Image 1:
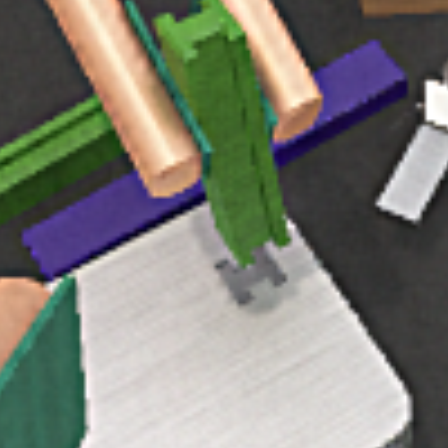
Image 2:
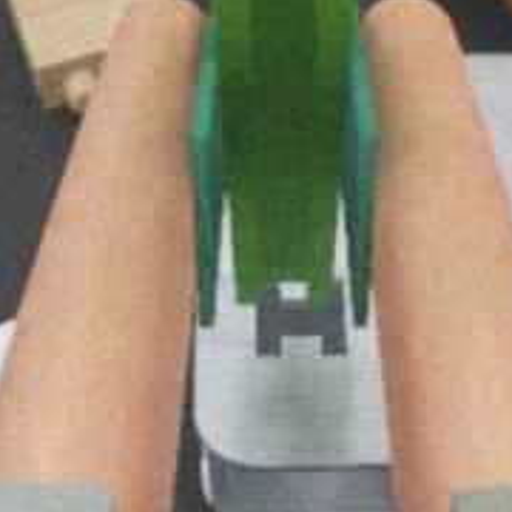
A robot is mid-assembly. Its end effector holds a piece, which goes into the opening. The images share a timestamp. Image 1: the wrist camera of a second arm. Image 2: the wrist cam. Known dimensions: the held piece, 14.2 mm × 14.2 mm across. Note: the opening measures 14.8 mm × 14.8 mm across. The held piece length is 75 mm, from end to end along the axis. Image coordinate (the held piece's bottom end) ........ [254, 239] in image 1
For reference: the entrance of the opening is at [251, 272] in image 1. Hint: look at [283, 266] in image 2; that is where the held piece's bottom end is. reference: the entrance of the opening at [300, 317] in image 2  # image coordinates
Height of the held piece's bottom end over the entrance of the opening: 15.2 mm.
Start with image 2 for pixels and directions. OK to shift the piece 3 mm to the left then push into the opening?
Not yet. That move goes the wrong way. Tilt the piece's top 6° away from the viewer, pivoting on its tip. Move the piece 3 mm to the right. Then slide it straight in.
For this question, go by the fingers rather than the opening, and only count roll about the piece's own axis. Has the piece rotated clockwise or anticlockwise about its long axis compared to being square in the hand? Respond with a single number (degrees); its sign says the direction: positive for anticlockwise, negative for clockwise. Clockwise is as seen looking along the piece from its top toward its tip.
0
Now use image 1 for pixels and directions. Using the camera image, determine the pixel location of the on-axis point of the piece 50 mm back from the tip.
[220, 106]
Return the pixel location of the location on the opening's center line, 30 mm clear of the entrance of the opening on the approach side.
[237, 214]
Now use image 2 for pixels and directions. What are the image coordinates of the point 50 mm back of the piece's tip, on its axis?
[283, 70]
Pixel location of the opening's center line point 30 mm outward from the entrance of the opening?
[304, 209]
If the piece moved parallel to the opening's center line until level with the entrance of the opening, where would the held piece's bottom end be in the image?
[282, 317]
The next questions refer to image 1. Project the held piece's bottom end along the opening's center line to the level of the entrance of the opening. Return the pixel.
[260, 267]
